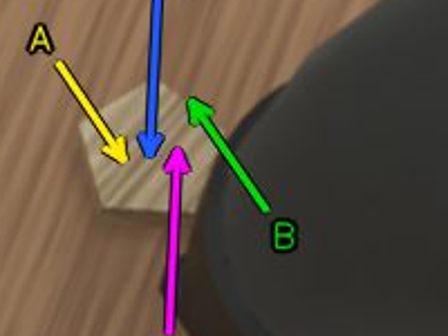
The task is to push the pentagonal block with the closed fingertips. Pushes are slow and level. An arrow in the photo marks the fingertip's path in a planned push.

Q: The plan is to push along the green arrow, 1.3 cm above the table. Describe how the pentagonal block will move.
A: It slides, and turns counterclockwise by about 40° (seen from above).
